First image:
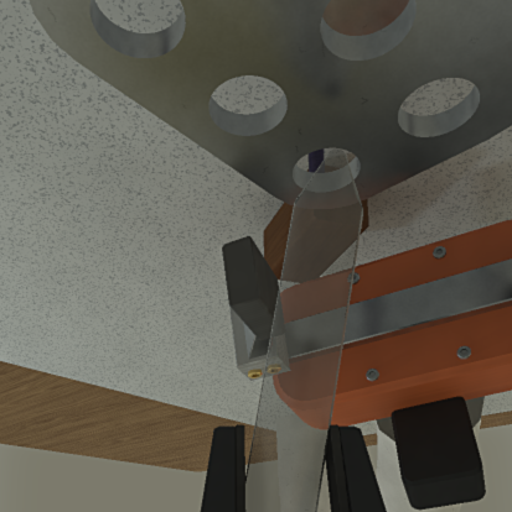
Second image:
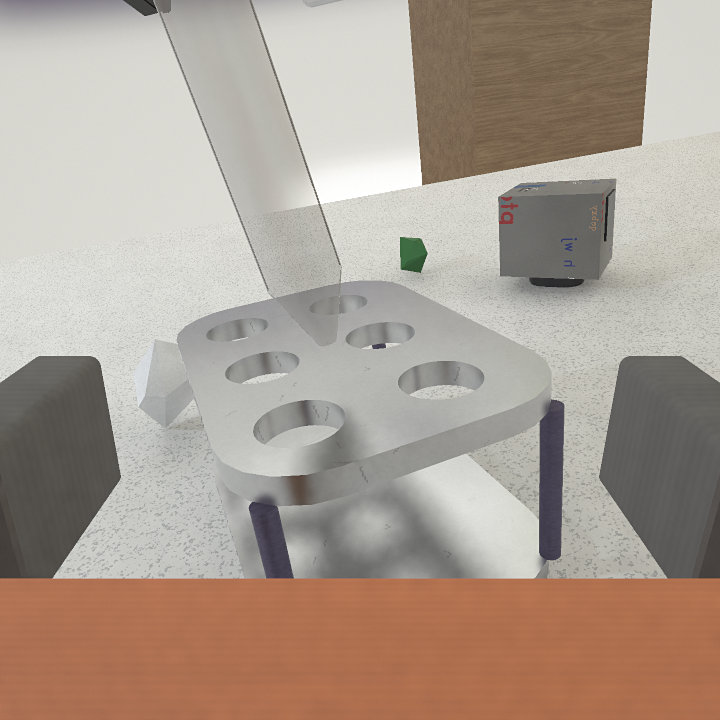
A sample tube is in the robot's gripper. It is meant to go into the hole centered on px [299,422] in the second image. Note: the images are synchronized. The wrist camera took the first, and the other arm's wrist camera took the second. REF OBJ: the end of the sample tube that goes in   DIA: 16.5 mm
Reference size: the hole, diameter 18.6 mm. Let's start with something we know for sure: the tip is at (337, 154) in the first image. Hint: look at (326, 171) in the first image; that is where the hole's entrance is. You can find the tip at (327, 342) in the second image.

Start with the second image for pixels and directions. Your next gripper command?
Tilt the sample tube's rear end 10° right and 4° toward the camera, pivoting on its tip. Move the sample tube 9 mm left and 16 mm toward the camera. Then slide it straight in.
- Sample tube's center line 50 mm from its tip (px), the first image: (304, 350)
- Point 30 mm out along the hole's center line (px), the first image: (331, 271)
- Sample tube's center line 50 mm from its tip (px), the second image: (241, 105)
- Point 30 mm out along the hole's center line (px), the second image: (271, 276)
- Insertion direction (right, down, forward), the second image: [0.12, 0.91, 0.40]
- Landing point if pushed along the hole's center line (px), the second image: (333, 380)
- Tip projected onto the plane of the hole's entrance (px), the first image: (335, 121)
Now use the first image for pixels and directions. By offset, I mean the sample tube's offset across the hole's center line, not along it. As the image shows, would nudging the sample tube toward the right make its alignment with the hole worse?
Yes
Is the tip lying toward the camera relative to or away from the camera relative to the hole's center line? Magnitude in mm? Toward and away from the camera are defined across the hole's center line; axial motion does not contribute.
Toward, 18 mm
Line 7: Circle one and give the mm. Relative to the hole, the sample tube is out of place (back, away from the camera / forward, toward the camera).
Forward, toward the camera, 18 mm
